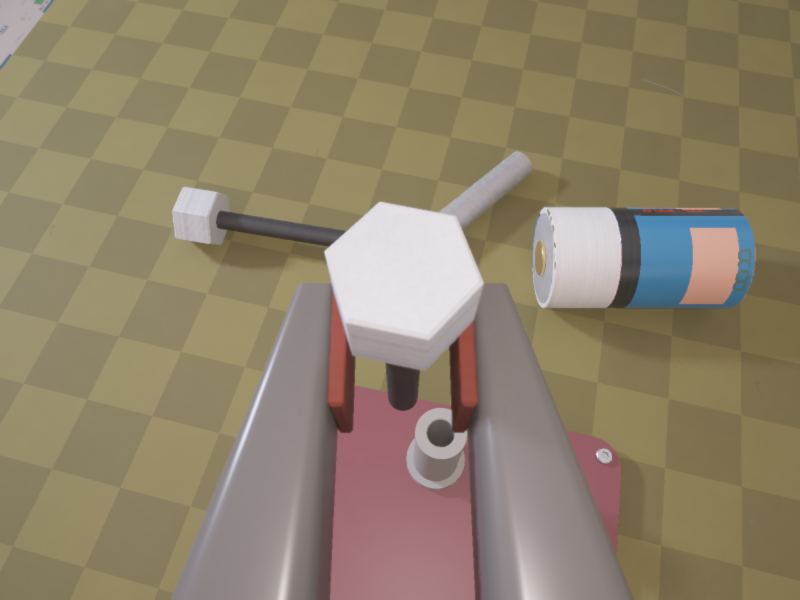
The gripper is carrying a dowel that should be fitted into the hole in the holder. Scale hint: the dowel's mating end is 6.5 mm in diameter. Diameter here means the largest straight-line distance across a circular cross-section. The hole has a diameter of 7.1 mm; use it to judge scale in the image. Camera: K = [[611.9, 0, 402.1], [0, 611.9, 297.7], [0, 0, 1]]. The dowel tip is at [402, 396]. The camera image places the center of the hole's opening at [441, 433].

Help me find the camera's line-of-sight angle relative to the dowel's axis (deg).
15.9
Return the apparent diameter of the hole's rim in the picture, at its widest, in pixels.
28
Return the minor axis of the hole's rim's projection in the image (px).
27
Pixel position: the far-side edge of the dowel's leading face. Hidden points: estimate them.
[404, 382]
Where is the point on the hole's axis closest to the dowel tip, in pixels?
[447, 401]
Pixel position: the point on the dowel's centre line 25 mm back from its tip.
[403, 358]
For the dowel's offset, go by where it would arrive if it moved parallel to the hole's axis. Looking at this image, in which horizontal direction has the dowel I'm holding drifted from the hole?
To the left.
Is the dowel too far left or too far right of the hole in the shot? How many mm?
Left, 9.7 mm
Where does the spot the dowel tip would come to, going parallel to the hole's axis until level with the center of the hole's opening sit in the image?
[402, 429]
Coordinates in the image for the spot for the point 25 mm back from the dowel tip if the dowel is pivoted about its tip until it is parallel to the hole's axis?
[403, 352]
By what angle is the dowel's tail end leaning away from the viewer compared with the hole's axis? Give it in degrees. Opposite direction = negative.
-2.5
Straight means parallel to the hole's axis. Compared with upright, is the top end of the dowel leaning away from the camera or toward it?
toward
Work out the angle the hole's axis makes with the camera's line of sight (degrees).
15.5
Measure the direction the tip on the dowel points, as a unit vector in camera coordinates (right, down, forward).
[0.00, 0.42, 0.91]
